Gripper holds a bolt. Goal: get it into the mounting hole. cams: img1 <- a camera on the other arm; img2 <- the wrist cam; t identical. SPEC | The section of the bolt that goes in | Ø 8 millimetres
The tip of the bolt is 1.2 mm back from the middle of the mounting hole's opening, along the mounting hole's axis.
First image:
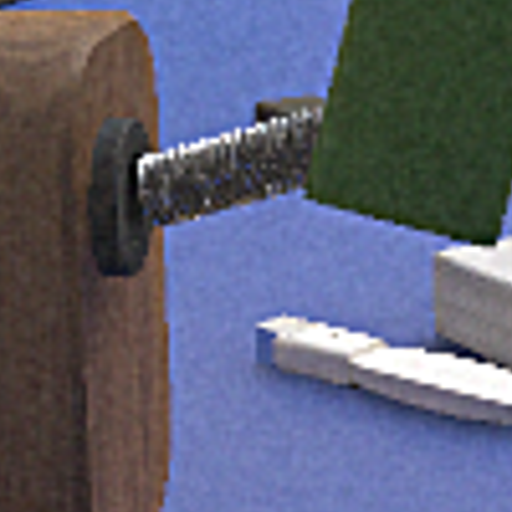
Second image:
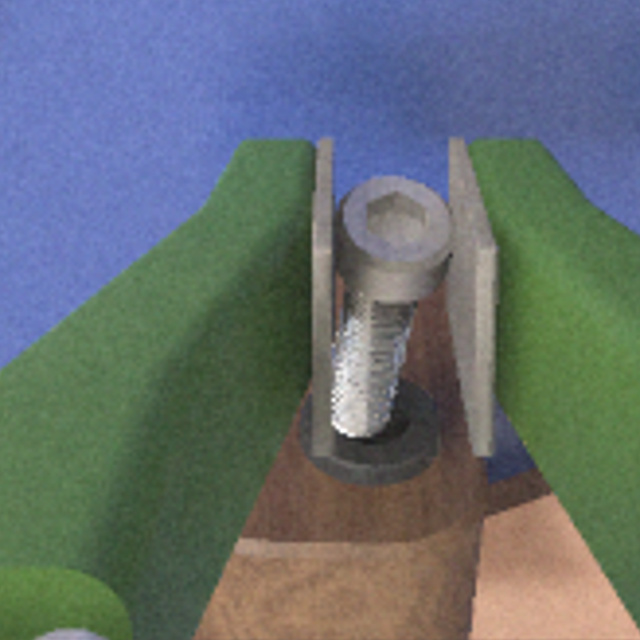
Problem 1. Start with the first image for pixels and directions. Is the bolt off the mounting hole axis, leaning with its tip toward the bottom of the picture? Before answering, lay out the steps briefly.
Tip at [151, 193]
10 mm back along its center line: [238, 169]
If it were straight, that would be at [244, 194]
The difference has a component of 25.2 px toward the top of the picture
At about 9.58 px/mm, that's 25.2 / 9.58 = 2.6 mm
Its rear end leans asin(2.6 / 10) = 15° that way, so its tip points toward the bottom of the picture
=> Yes

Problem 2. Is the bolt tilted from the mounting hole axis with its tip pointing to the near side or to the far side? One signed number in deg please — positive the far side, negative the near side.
8

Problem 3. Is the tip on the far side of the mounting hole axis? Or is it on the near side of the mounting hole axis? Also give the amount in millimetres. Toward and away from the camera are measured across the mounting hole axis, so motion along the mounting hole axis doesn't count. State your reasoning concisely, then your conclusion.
The first image: tip at [151, 193], mounting hole at [136, 197]
The second image: tip at [357, 408], mounting hole at [371, 416]
Let g be the gap along the axis, d the offset away from the first image's camera, and s the offset downward in the first image
s ≈ -0.4 mm
In the first image it looks 1.6 mm out along the axis: 0.97 g + 0.25 d = 1.6
In the second image it looks -1.7 mm across the axis (right is positive): -0.98 d + 0.19 s = -1.7
Solving: g = 1.2 mm, d = 1.7 mm
=> Far side, 1.7 mm
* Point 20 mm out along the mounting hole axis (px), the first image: [325, 199]
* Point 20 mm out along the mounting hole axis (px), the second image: [378, 279]
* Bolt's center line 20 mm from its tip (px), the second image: [377, 310]
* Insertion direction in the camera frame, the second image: [-0.04, 0.88, 0.48]
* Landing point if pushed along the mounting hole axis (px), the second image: [356, 416]
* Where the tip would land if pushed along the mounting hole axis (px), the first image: [140, 193]
